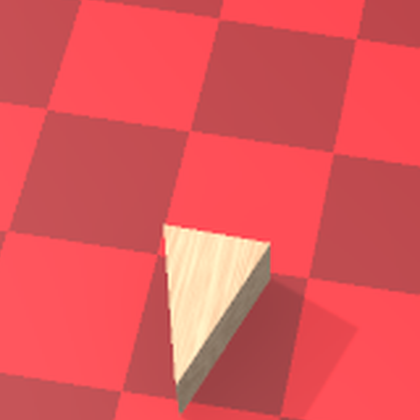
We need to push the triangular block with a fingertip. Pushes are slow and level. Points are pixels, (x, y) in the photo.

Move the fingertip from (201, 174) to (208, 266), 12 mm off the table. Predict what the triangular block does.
It slides along with almost no turn.
